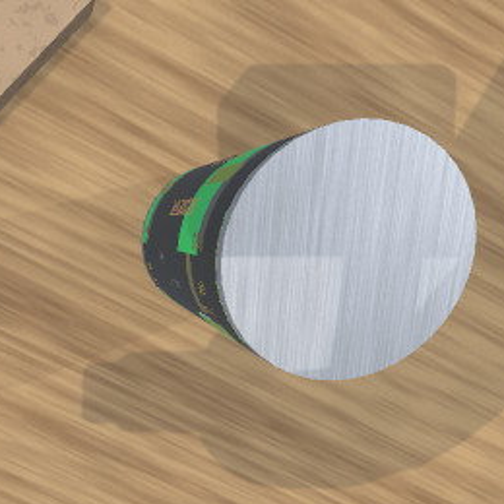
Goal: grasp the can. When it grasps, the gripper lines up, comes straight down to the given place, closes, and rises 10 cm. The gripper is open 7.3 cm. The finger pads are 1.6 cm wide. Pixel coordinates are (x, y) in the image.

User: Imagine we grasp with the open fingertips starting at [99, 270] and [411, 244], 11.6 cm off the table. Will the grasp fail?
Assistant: Yes.
